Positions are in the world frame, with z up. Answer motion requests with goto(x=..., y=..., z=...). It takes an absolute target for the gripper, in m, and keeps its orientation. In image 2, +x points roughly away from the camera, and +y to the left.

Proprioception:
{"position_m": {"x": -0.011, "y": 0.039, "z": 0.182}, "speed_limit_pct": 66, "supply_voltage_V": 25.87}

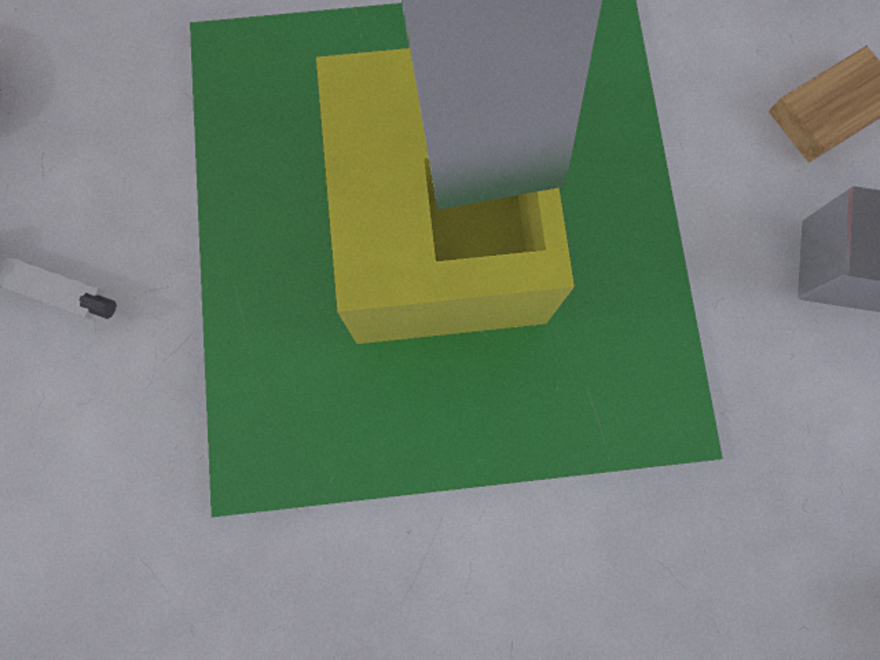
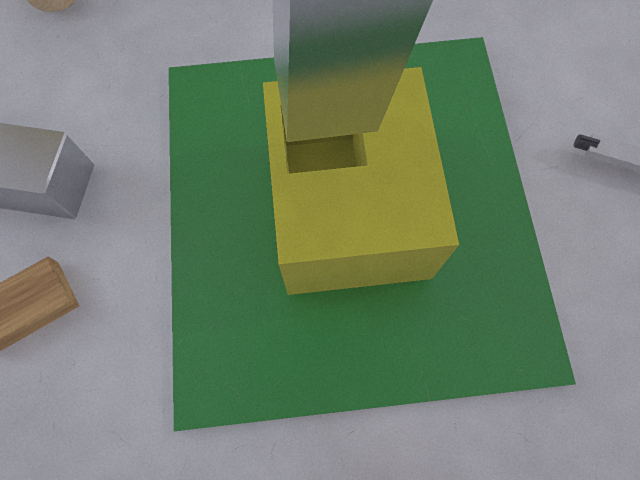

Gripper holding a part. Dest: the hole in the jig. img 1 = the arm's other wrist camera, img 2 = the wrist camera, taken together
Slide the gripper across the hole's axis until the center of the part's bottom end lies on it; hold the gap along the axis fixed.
goto(x=-0.008, y=0.039, z=0.182)
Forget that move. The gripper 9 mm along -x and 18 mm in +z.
goto(x=-0.020, y=0.039, z=0.200)
